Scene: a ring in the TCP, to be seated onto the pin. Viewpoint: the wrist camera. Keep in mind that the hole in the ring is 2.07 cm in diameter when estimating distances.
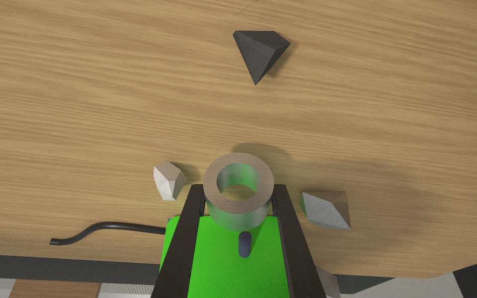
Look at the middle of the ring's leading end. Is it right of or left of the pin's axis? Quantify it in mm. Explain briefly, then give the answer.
Leading end at (238, 201), pin at (245, 236)
Gap along the axis ≈ 48.5 mm
Pushed straight on, it lands at (238, 235)
Its miss has a component of 6.8 px left
Scale that way ≈ 1.52 px/mm
Offset = 6.8 / 1.52 = 4.5 mm
Answer: left, 4.5 mm
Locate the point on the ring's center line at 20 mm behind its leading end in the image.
(238, 181)
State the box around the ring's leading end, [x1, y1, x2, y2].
[207, 174, 269, 231]
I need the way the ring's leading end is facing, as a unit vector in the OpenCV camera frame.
[0.00, 0.60, 0.80]
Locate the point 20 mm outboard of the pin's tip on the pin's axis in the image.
(245, 224)
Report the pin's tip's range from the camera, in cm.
19.8 cm
